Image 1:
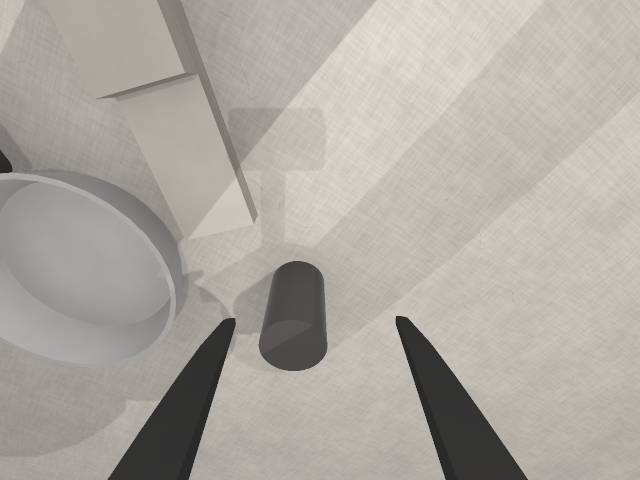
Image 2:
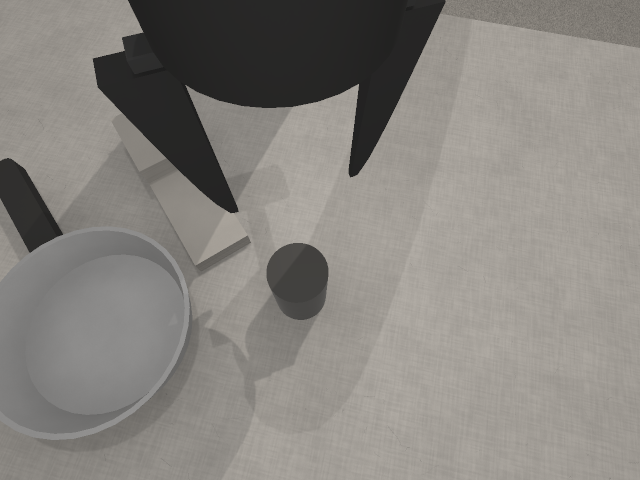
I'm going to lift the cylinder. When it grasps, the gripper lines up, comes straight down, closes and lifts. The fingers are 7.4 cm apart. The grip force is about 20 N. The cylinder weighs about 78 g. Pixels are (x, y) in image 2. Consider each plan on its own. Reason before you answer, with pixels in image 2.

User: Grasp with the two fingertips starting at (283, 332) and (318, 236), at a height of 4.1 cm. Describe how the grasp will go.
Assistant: Way in: clear.
The fingers overlap it by 2.5 cm from their tips.
Width at the pads: 4.0 cm
Once gripped, the pads press on it head-on.
Weight: about 78 g
Center of mass: (299, 284), 0.2 cm horizontally from the middle of where it's gripped
The pads can hold that.
Answer: It's held firmly, and lifts cleanly.

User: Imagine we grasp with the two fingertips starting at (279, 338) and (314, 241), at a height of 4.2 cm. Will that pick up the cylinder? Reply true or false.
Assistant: Way in: clear.
The fingers overlap it by 2.4 cm from their tips.
Width at the pads: 4.0 cm
Once gripped, the pads press on it head-on.
Weight: about 78 g
Center of mass: (299, 284), 0.2 cm horizontally from the middle of where it's gripped
The pads can hold that.
Answer: true

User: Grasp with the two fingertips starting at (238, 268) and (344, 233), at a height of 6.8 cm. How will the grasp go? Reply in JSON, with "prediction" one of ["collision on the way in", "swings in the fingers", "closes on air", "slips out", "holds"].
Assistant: Way in: clear.
Between the pads: nothing. They close 0.2 cm short of it.
Answer: {"prediction": "closes on air"}

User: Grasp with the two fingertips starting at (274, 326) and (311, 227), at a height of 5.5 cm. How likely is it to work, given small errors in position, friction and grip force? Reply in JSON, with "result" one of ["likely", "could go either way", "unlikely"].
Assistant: Way in: clear.
The fingers overlap it by 1.1 cm from their tips.
Width at the pads: 4.0 cm
Once gripped, the pads press on it head-on.
Weight: about 78 g
Center of mass: (299, 284), 0.4 cm horizontally from the middle of where it's gripped
The pads can hold that.
Answer: {"result": "likely"}

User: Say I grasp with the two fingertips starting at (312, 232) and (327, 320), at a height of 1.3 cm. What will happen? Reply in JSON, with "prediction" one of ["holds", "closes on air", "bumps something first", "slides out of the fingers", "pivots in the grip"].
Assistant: Way in: clear.
The fingers overlap it by 5.3 cm from their tips.
They meet a corner or a slope.
That's too steep for friction to hold.
Answer: {"prediction": "slides out of the fingers"}

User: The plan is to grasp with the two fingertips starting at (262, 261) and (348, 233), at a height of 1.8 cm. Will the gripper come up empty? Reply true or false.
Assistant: Way in: clear.
Between the pads: nothing. They close 0.9 cm to the side of it.
Answer: true

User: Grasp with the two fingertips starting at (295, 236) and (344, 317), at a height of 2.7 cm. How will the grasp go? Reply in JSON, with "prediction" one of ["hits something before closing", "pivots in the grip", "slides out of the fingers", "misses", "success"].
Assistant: Way in: clear.
The fingers overlap it by 3.9 cm from their tips.
They meet a corner or a slope.
That's too steep for friction to hold.
Answer: {"prediction": "slides out of the fingers"}

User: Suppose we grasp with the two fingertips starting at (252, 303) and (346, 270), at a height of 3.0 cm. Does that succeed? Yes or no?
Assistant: Way in: clear.
The fingers overlap it by 3.6 cm from their tips.
Width at the pads: 4.0 cm
Once gripped, the pads press on it head-on.
Weight: about 78 g
Center of mass: (299, 284), 0.1 cm horizontally from the middle of where it's gripped
The pads can hold that.
Answer: Yes
